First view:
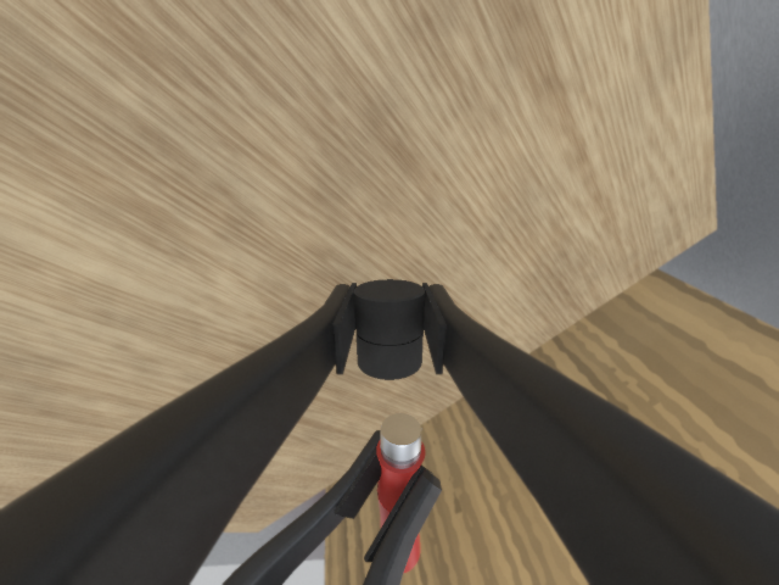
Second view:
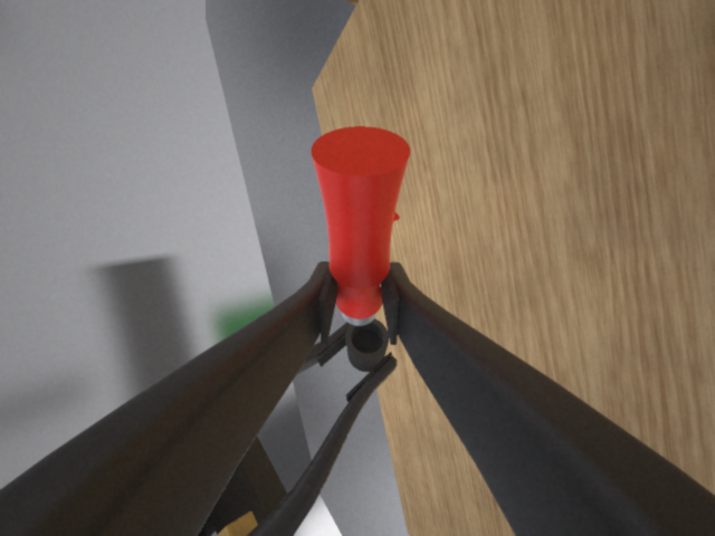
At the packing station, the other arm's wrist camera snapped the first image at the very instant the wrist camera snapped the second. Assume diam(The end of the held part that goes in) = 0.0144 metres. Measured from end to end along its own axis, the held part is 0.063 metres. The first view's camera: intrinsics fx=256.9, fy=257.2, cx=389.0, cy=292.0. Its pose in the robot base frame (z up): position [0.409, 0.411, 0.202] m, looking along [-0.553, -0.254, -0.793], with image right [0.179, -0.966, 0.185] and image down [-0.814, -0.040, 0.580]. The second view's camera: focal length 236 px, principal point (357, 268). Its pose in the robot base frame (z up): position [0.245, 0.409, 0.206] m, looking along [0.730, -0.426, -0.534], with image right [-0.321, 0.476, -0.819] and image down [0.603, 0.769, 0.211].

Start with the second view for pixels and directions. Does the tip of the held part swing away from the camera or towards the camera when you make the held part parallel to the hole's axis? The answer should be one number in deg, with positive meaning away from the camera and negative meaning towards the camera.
0
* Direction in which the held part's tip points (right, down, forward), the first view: [0.00, -0.95, -0.31]
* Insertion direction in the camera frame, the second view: [0.01, 0.60, 0.80]
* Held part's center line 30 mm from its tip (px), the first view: (400, 489)
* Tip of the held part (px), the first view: (401, 428)
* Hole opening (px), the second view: (367, 337)
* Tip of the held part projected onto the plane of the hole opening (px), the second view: (359, 333)
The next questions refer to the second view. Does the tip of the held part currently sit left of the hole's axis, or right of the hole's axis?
Left
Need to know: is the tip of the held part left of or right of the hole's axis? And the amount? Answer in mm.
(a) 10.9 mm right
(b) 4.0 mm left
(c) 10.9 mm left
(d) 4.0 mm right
b
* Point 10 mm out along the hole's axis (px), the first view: (389, 385)
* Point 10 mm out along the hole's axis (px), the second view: (367, 328)
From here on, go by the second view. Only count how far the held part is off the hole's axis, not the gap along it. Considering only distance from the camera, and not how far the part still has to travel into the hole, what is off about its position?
It is too far from the camera
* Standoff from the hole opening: 26.0 mm
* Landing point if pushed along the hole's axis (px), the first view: (401, 362)
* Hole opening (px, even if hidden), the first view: (389, 359)
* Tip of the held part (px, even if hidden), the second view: (359, 309)
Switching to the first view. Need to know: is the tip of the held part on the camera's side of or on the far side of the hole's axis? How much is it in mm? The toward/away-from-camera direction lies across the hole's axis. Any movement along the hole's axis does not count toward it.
Camera's side, 1.7 mm
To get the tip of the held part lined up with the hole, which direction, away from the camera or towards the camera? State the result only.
Away
